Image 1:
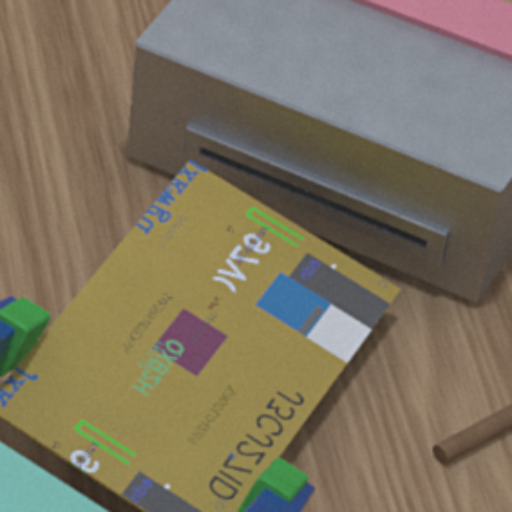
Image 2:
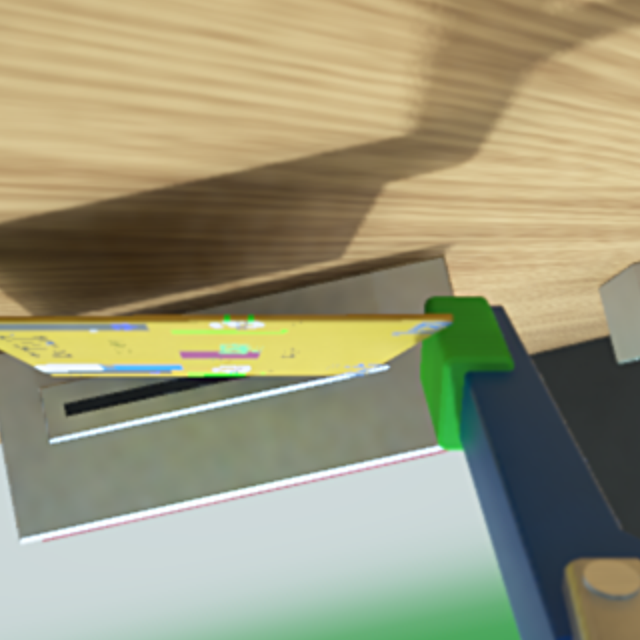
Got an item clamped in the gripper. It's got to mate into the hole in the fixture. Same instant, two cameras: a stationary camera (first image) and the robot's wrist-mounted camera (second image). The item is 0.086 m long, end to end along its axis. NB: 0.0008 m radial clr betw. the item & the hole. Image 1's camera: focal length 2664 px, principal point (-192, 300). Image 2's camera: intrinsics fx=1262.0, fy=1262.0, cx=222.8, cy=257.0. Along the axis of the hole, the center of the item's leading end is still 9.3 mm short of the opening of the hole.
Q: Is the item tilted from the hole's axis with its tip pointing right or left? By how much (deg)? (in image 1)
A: 1° right

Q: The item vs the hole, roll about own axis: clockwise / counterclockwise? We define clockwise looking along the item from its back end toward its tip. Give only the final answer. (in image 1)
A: Clockwise

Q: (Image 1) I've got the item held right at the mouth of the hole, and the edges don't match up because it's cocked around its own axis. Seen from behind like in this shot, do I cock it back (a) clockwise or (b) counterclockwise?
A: b

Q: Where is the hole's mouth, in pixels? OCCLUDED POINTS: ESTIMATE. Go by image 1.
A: (310, 196)

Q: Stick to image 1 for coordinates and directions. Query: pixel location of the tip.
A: (294, 224)

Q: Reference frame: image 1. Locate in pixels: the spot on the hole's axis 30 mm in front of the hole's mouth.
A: (247, 279)

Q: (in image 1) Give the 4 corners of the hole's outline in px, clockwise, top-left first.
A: (199, 146), (427, 240), (425, 248), (198, 154)

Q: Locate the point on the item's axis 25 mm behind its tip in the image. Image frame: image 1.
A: (239, 294)

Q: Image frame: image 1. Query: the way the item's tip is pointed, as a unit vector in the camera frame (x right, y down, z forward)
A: [0.57, -0.61, 0.55]

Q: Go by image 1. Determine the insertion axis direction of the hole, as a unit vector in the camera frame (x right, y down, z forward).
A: [0.56, -0.62, 0.55]

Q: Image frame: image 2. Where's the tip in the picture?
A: (208, 372)

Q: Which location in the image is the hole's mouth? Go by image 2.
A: (214, 377)

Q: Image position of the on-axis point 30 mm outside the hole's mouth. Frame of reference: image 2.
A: (211, 365)

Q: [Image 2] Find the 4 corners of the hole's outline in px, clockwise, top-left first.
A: (63, 403), (360, 338), (364, 351), (65, 417)

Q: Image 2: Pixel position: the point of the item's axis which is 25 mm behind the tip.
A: (207, 362)

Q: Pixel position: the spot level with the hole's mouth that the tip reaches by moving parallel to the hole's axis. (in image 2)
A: (209, 376)

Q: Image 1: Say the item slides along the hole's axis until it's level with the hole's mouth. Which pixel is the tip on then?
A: (313, 198)

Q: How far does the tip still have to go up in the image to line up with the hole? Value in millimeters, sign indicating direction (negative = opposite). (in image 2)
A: -0.2
